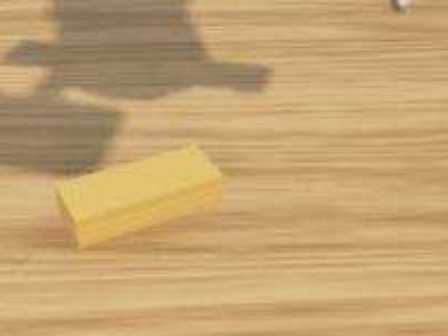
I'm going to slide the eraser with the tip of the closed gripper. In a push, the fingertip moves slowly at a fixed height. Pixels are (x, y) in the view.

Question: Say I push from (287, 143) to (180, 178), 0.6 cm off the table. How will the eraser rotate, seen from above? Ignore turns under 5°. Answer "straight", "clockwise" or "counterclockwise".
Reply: straight
